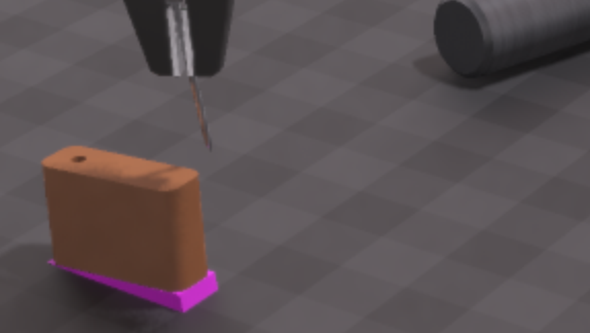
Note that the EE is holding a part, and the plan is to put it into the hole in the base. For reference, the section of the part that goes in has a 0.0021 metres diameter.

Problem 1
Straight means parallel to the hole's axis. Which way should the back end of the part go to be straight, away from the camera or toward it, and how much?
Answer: Away from the camera, 17 degrees.
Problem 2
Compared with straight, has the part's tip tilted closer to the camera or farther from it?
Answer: Farther from the camera.
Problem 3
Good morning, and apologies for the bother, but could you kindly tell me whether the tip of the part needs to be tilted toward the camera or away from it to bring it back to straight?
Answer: Toward
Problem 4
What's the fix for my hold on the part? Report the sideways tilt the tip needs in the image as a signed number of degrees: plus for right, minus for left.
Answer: -7°
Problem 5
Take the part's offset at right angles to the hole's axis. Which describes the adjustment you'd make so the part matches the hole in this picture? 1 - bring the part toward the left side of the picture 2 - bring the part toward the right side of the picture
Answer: 1
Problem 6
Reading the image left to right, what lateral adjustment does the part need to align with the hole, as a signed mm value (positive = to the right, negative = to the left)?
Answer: -35.7 mm
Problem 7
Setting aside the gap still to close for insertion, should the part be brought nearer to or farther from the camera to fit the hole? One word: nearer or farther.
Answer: farther
